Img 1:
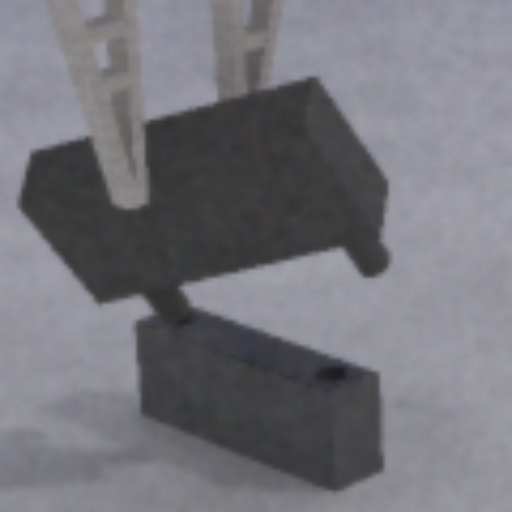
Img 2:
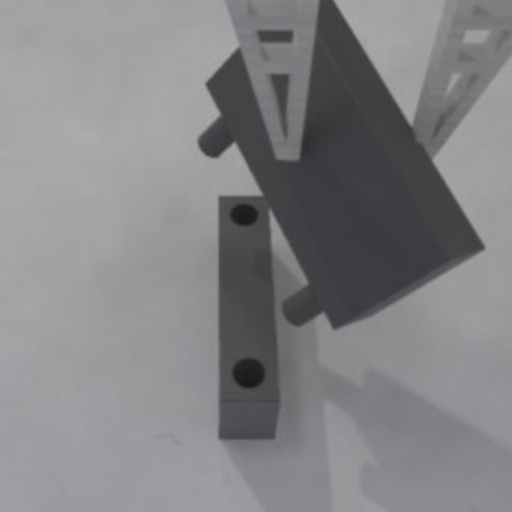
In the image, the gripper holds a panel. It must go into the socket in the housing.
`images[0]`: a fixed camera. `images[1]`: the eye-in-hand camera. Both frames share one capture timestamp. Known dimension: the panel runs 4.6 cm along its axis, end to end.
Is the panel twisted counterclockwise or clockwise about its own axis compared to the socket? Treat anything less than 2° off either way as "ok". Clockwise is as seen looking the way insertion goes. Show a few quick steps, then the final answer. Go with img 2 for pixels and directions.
Across its lower end, its midline runs from [202, 136] to [299, 327]
Matched to the socket, that would run from [246, 146] to [251, 324]
So it's rolled about 31° counterclockwise
Answer: counterclockwise
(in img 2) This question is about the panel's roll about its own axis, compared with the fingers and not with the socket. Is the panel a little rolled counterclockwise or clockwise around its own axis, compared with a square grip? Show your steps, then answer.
Across its lower end, its midline runs from [202, 136] to [299, 327]
Square in the fingers, that would run from [245, 146] to [251, 325]
So it's rolled about 31° counterclockwise
Answer: counterclockwise
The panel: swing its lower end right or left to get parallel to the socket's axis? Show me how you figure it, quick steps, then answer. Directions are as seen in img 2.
Lower end at [248, 227]
30 mm back along its center line: [332, 158]
If it were straight, that would be at [253, 140]
The difference has a component of 81.6 px right
At about 4.79 px/mm, that's 81.6 / 4.79 = 17.0 mm
Its back end leans asin(17.0 / 30) = 35° that way, so its lower end points left
Answer: right
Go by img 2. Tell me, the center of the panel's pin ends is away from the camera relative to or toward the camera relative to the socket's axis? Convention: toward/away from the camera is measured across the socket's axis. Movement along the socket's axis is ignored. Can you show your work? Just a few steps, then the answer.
Img 2: lower end at [248, 227], socket at [246, 287]
Img 1: lower end at [275, 289], socket at [253, 345]
Let g be the gap along the axis, d the offset away from img 2's camera, and s the offset to the right in img 2
s ≈ -0.3 mm
In img 2 it looks 14.2 mm out along the axis: 0.54 g + 0.84 d = 14.2
In img 1 it looks 11.1 mm out along the axis: 0.93 g - 0.3 d - 0.23 s = 11.1
Solving: g = 14.3 mm, d = 7.7 mm
Answer: away
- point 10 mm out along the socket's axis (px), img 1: [251, 299]
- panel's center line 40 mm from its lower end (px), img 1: [178, 160]
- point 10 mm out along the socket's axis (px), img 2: [247, 264]
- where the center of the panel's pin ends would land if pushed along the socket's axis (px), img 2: [246, 261]
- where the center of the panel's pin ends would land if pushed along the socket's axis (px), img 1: [278, 355]
